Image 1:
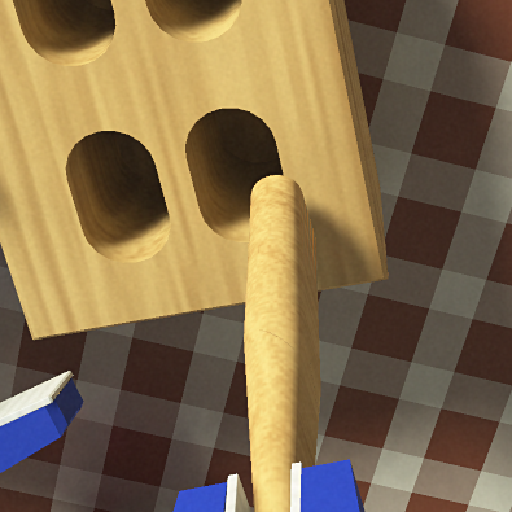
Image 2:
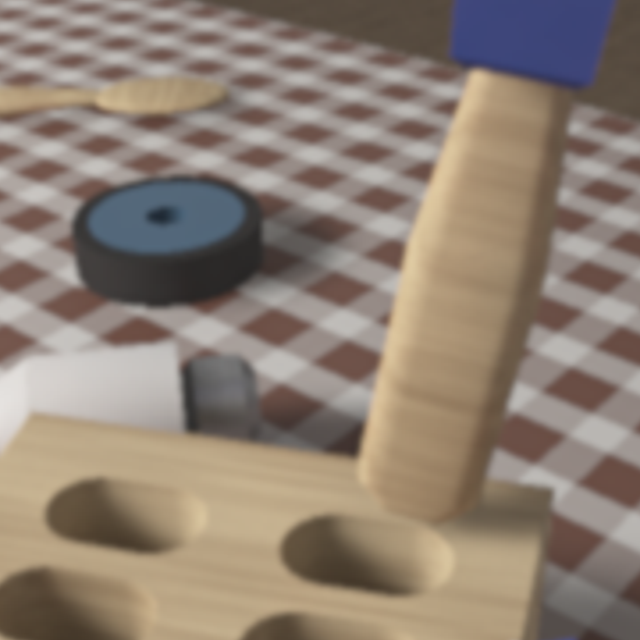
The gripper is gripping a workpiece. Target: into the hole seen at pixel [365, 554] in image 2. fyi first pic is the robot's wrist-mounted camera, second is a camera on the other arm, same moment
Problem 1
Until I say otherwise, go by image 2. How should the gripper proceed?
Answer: Tilt the workpiece's rear end 10 degrees left, pivoting on its leading end. Turn it 2 degrees clockwise, as seen from its rear end. Shift the workpiece 6 mm left and 5 mm closer to the camera. Then push it straight in.
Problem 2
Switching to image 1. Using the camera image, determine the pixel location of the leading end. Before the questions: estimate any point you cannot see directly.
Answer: (284, 205)
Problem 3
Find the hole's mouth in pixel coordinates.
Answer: (237, 176)
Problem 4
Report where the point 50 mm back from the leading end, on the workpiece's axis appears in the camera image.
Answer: (282, 438)
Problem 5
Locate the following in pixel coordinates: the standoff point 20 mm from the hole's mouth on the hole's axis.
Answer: (226, 230)
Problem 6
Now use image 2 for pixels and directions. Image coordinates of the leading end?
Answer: (412, 506)
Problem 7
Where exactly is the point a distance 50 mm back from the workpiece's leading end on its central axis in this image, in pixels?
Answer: (504, 156)
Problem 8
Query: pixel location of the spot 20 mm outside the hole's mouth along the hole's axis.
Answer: (366, 425)
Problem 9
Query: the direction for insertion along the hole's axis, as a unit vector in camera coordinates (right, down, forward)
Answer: [0.00, 0.82, 0.58]
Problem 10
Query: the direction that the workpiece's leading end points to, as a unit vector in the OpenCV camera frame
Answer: [-0.17, 0.78, 0.60]
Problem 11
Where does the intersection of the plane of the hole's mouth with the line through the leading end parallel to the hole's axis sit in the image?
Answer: (412, 527)
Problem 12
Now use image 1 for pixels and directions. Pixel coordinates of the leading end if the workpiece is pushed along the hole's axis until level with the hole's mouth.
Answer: (284, 196)
